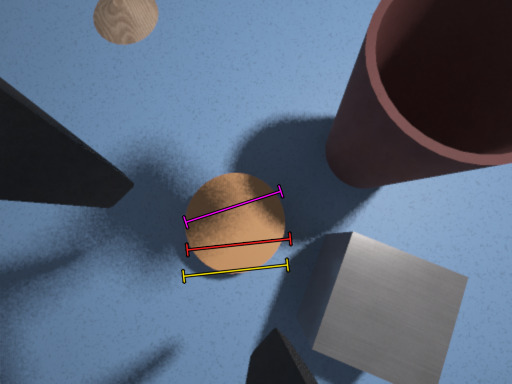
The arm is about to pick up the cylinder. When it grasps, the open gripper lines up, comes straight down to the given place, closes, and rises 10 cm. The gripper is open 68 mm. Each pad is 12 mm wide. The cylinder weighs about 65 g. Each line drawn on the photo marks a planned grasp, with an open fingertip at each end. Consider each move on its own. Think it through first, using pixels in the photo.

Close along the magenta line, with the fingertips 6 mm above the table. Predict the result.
Open fingertips: (185, 222) and (280, 191)
Way in: clear.
The fingers overlap it by 18 mm from their tips.
Width at the pads: 60 mm
Once gripped, the pads press on it about 10° from head-on.
Weight: about 65 g
Center of mass: (236, 222), 11 mm horizontally from the middle of where it's gripped
The pads can hold that.
Answer: It's held firmly, and lifts cleanly.

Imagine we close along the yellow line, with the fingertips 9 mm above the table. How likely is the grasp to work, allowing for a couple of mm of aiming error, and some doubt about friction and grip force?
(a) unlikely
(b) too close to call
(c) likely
Open fingertips: (183, 276) and (287, 264)
Way in: clear.
The fingers overlap it by 15 mm from their tips.
They only catch its edge, so the first finger pushes it aside.
Answer: a
